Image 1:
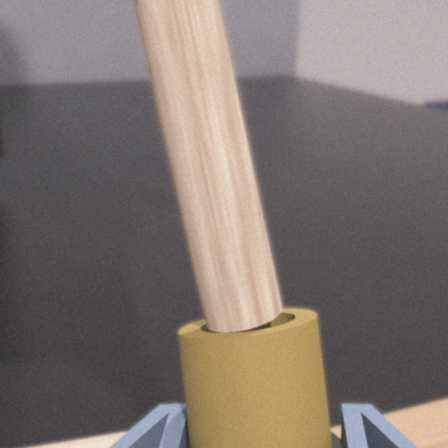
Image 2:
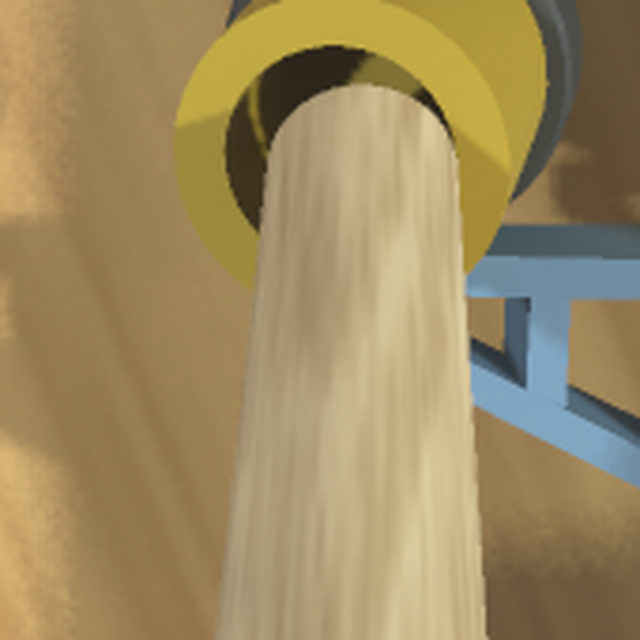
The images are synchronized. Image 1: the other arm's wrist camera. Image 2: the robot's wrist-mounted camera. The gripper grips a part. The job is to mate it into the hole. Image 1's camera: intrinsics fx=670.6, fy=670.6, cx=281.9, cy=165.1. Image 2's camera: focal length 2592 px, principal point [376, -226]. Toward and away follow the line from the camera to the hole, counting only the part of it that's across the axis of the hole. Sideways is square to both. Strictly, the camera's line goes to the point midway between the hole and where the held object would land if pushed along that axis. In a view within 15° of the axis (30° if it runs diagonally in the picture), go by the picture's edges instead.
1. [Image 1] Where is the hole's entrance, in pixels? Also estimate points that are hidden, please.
[248, 322]
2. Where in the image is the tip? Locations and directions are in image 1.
[244, 315]
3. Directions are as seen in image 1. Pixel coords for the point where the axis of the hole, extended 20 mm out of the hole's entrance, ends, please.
[232, 176]
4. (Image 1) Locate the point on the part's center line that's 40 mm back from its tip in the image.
[179, 17]
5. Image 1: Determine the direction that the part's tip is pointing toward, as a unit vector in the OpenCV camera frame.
[0.20, 0.97, 0.13]
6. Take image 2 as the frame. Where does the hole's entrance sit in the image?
[339, 160]
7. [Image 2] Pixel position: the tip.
[362, 174]
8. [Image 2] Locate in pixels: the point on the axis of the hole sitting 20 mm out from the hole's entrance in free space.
[258, 292]
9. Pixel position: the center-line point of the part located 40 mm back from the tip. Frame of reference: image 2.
[352, 589]
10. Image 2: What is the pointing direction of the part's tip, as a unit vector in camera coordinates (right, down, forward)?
[0.00, -0.26, 0.96]
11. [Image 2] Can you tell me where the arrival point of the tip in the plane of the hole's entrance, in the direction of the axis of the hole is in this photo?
[365, 167]
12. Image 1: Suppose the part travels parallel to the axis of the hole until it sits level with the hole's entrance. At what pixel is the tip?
[245, 324]
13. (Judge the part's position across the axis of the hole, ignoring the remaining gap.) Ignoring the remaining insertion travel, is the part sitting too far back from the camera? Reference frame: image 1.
No.
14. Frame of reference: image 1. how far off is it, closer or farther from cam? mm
closer, 1.4 mm
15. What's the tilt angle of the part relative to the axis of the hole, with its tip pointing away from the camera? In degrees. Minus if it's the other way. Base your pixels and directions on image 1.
10
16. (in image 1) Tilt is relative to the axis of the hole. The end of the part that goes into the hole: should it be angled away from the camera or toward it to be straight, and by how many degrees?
Toward the camera, 10°
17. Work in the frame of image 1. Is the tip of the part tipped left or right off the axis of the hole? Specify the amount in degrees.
Right, 6°
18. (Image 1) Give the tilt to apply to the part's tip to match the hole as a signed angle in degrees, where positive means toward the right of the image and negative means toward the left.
-6°
